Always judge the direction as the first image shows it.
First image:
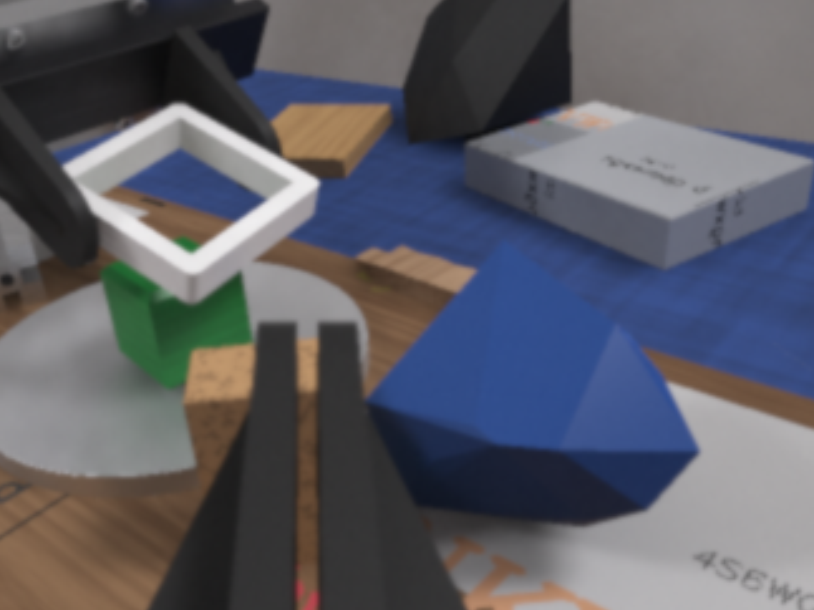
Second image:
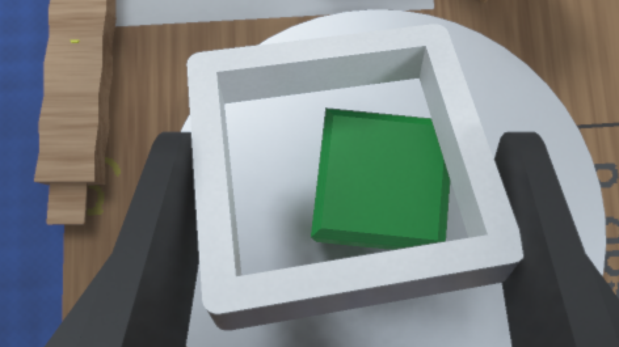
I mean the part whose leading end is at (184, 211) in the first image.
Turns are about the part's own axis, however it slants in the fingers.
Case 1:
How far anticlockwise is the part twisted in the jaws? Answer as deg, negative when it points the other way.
11
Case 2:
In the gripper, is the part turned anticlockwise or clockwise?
Anticlockwise
